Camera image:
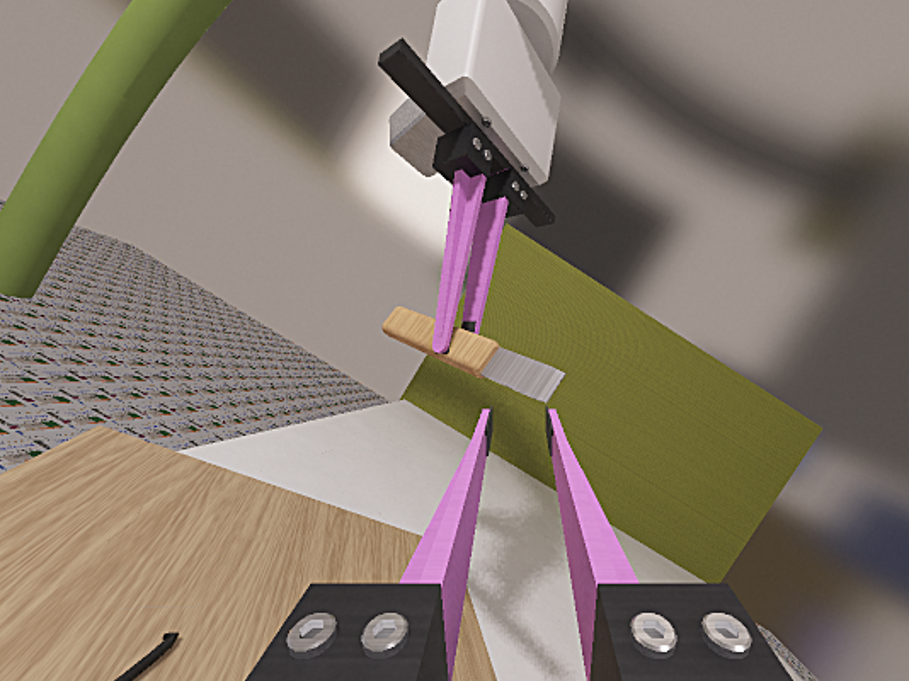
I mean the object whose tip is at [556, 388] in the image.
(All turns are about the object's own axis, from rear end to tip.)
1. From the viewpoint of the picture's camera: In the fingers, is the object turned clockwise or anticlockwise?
clockwise

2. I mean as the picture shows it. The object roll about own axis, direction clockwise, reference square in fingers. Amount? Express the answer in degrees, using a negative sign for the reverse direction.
20
